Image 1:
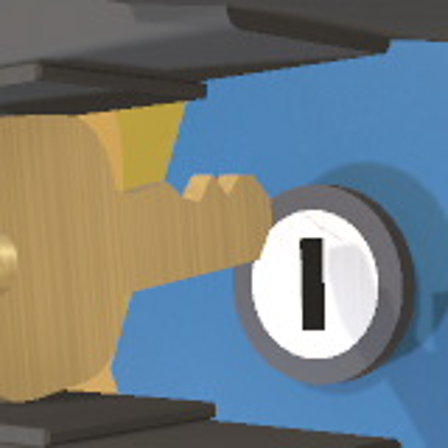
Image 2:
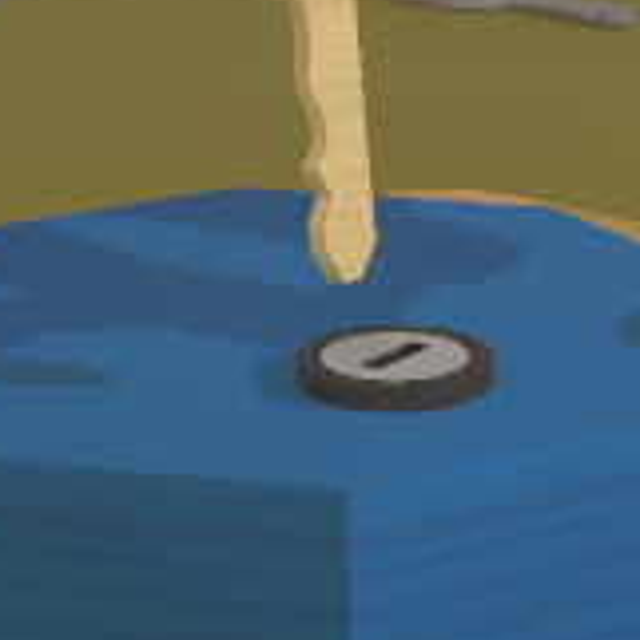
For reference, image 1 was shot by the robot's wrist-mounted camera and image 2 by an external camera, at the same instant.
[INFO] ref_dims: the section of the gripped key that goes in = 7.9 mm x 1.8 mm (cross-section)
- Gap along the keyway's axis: 8.7 mm
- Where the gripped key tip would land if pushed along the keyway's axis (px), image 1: [316, 212]

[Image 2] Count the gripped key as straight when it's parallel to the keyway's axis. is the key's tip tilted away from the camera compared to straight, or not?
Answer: no

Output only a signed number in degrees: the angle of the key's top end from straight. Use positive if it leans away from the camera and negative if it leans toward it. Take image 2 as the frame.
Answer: 10
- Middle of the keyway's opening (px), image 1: [312, 284]

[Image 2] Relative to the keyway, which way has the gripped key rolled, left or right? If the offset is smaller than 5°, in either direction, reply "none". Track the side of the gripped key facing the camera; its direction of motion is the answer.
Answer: none

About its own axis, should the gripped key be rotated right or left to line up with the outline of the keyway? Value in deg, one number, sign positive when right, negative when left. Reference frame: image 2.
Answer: 0
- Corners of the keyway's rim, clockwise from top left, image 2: [356, 365], [411, 341], [432, 346], [378, 370]
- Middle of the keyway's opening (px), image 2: [394, 356]
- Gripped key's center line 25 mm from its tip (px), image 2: [321, 8]
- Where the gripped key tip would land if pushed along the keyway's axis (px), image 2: [345, 373]
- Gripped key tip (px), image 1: [261, 211]

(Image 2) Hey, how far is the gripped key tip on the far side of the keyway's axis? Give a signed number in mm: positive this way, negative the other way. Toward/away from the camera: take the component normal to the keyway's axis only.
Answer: -5.0
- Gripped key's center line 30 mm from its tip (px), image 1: [72, 246]
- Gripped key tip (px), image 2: [345, 281]

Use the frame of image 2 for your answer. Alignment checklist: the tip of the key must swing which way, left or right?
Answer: left

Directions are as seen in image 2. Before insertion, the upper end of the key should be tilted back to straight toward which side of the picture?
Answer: Right
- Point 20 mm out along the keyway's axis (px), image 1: [176, 292]

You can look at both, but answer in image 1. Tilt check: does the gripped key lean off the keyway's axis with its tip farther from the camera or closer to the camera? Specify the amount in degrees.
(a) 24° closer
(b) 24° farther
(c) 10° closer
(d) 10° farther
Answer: d

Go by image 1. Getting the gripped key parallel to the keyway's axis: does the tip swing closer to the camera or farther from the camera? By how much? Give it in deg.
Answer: Closer, 10°
